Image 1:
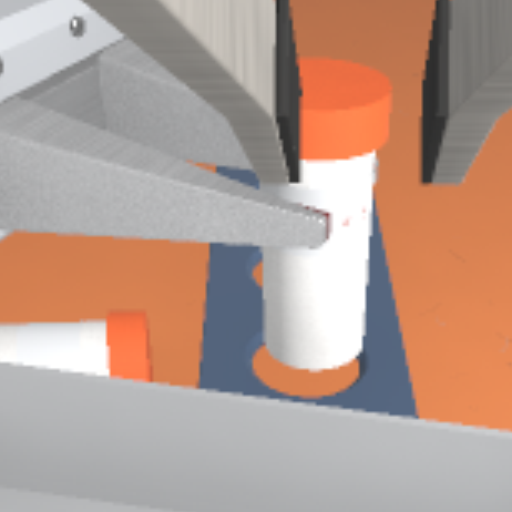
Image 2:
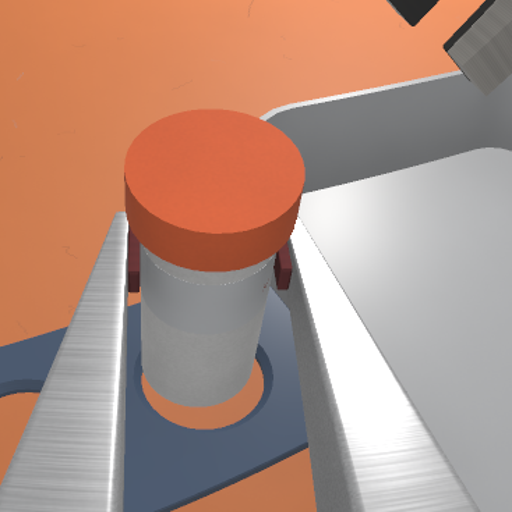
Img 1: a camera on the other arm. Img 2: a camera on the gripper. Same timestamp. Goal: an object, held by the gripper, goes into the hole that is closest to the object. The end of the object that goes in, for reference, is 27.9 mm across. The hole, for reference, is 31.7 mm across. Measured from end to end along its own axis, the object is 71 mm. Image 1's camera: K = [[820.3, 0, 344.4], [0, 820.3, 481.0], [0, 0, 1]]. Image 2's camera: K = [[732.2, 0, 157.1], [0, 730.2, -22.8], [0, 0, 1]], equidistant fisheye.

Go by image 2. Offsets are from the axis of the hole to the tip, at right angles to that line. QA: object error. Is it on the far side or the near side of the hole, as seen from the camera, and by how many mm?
Far side, 1.0 mm
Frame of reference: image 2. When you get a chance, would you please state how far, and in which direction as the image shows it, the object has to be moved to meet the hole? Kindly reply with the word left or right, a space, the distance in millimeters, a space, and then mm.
right 2.0 mm
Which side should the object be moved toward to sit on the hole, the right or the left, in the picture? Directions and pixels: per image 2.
right
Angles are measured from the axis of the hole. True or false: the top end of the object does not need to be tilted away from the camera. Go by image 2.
False
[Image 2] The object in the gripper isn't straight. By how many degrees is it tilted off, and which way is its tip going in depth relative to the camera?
3°, tip away from the camera
